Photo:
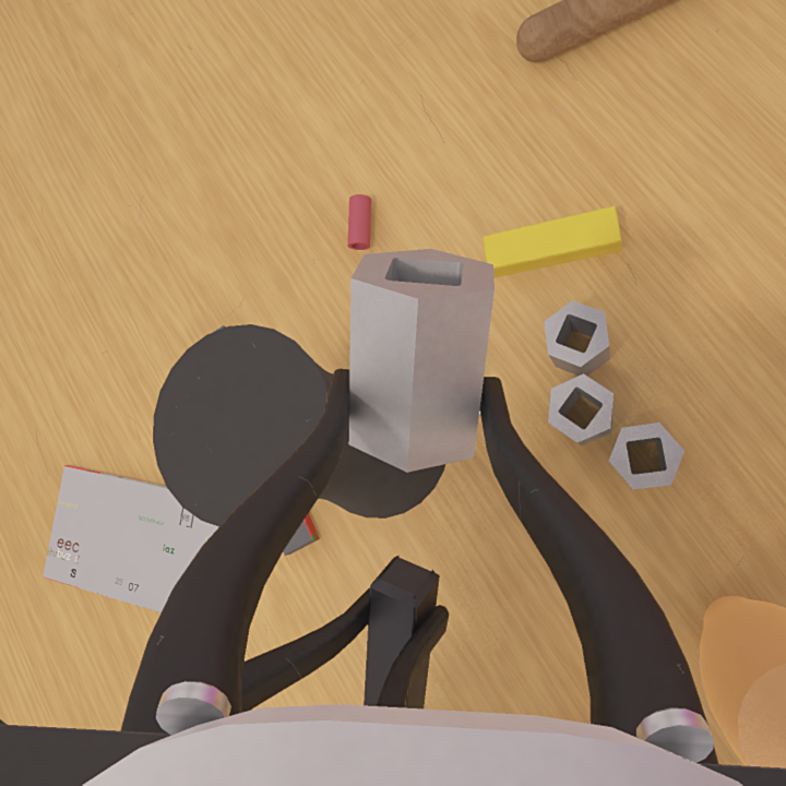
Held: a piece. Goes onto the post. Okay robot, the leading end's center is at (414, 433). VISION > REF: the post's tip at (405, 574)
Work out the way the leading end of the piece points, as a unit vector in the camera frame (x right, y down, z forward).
[-0.04, 0.87, 0.49]
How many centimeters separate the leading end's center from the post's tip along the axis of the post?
4.07 cm
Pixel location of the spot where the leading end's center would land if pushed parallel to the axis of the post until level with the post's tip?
(401, 583)
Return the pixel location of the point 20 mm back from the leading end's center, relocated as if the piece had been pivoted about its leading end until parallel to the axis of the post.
(421, 342)
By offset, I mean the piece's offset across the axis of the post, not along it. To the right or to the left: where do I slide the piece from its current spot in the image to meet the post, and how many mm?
To the right, 0.9 mm
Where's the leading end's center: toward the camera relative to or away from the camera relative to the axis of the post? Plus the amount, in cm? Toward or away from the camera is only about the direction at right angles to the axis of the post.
0.29 cm toward
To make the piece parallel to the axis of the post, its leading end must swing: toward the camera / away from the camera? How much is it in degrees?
1° toward
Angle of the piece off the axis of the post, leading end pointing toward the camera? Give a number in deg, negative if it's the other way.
-1
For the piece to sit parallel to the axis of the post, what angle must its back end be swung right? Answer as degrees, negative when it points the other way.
1
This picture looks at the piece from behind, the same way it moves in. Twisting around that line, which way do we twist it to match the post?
Clockwise.
